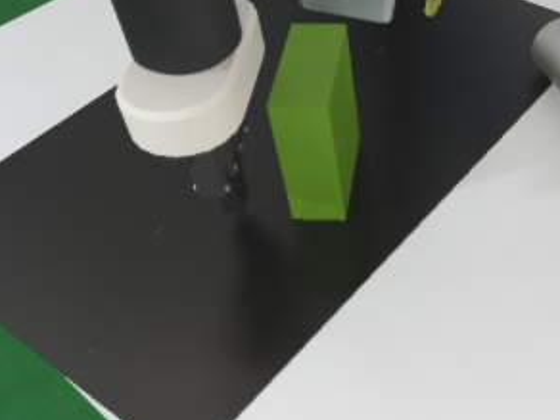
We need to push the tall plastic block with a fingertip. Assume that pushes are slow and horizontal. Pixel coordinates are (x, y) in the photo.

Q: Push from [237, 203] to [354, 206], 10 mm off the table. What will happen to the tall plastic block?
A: It slides, and turns counterclockwise by about 55° (seen from above).
